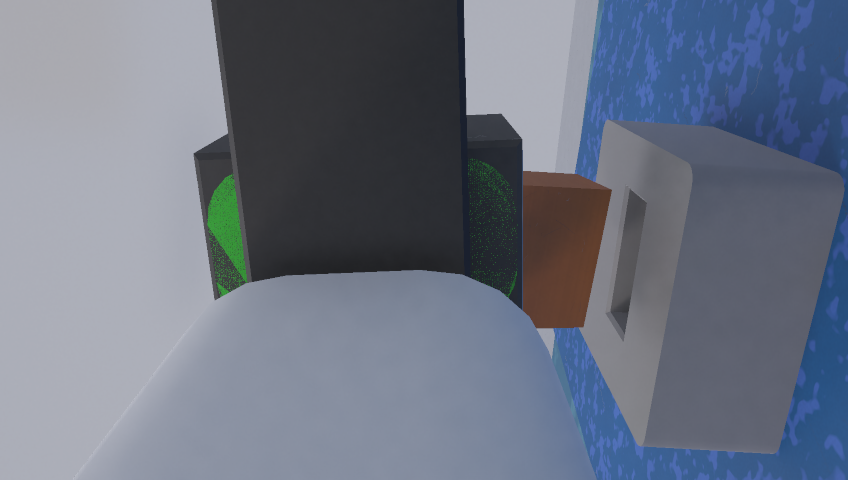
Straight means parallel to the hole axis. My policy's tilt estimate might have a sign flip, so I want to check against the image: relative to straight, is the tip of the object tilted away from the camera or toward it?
The tip is tilted away from the camera.

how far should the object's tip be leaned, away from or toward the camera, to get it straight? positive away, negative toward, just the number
-18.2°

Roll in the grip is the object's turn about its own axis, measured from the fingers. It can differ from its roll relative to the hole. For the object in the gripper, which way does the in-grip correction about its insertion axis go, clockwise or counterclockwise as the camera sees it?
counterclockwise

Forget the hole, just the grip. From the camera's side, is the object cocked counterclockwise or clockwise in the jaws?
clockwise

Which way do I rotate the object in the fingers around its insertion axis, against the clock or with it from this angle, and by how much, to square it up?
Against the clock, 2.5°

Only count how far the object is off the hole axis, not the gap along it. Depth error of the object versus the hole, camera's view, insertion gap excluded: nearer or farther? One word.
nearer

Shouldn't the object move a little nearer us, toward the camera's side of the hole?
No

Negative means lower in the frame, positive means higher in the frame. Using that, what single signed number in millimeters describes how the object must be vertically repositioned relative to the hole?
-2 mm

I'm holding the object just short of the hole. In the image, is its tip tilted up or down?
Up

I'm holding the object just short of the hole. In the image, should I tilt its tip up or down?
Down
